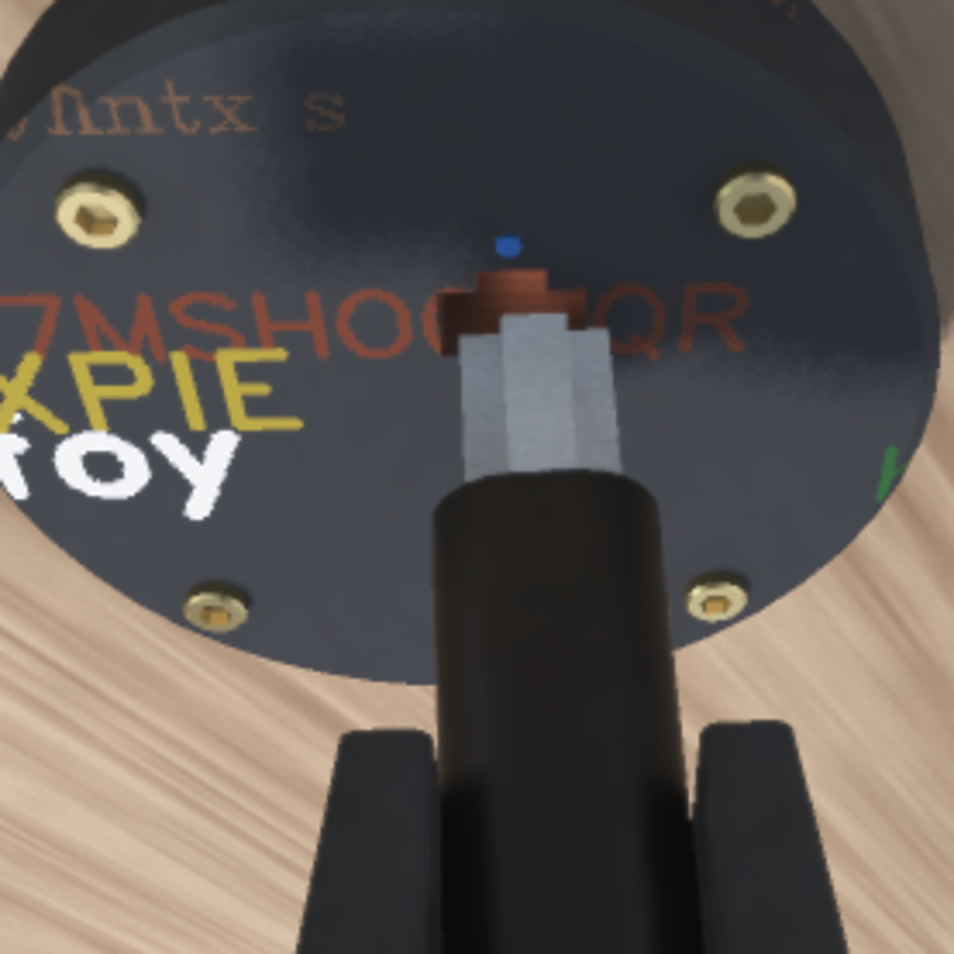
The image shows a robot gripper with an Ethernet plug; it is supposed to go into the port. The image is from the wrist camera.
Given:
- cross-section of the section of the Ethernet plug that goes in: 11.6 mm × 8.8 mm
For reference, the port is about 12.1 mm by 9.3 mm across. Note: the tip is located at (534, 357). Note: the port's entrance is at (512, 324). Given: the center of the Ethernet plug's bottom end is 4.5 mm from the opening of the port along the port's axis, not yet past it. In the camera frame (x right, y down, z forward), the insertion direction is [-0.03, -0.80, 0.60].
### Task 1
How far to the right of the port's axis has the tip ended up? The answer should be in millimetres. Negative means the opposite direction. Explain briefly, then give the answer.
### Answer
Tip at (534, 357), port at (512, 324)
Gap along the axis ≈ 4.5 mm
Pushed straight in, it lands at (534, 317)
Its miss has a component of 21.8 px right
Scale that way ≈ 12.28 px/mm
Offset = 21.8 / 12.28 = 1.8 mm
Answer: +1.8
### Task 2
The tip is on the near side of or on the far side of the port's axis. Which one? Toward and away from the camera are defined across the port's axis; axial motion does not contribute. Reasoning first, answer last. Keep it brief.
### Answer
Tip at (534, 357), port at (512, 324)
Gap along the axis ≈ 4.5 mm
Pushed straight in, it lands at (534, 317)
Its miss has a component of 6.7 px to the near side
Scale that way ≈ 8.99 px/mm
Offset = 6.7 / 8.99 = 0.7 mm
Answer: Near side
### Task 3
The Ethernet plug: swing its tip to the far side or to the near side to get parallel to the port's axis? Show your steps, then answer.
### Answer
Tip at (534, 357)
30 mm back along its center line: (556, 691)
If it were straight, that would be at (537, 666)
The difference has a component of 27.2 px to the far side
At about 8.05 px/mm, that's 27.2 / 8.05 = 3.4 mm
Its tail end leans asin(3.4 / 30) = 7° that way, so its tip points to the near side
Answer: Far side
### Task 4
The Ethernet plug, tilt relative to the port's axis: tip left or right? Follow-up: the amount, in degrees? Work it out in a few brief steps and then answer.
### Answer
Tip at (534, 357)
30 mm back along its center line: (556, 691)
If it were straight, that would be at (537, 666)
The difference has a component of 19.4 px right
At about 14.29 px/mm, that's 19.4 / 14.29 = 1.4 mm
Its tail end leans asin(1.4 / 30) = 3° that way, so its tip points left
Answer: 3° left
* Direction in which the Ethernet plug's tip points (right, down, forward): [-0.07, -0.86, 0.50]
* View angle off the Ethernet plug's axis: 51°
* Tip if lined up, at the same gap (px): (512, 363)
